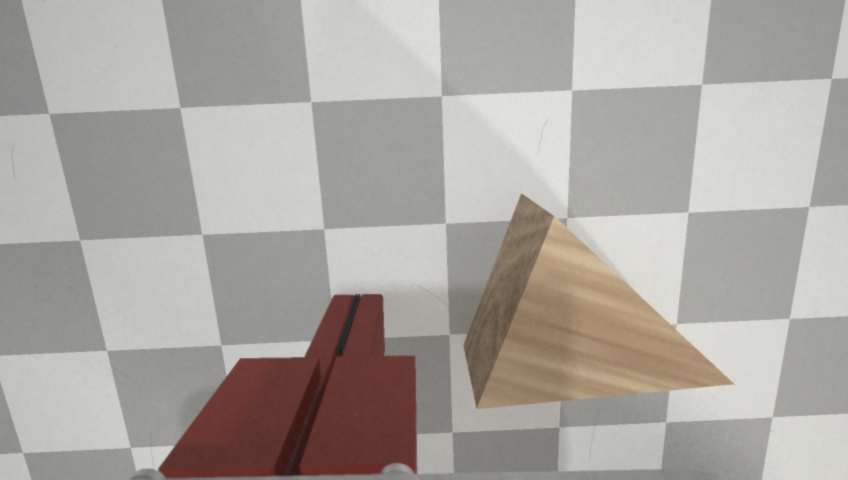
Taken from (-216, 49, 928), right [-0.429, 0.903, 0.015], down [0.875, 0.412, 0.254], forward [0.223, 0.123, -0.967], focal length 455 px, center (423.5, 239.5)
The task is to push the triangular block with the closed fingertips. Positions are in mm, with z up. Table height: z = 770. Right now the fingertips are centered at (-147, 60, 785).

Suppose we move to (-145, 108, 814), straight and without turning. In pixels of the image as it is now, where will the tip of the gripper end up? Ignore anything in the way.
(494, 436)

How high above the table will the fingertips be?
44 mm

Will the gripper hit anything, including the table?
Yes

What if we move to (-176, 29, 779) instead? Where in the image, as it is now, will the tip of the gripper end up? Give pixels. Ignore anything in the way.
(310, 207)
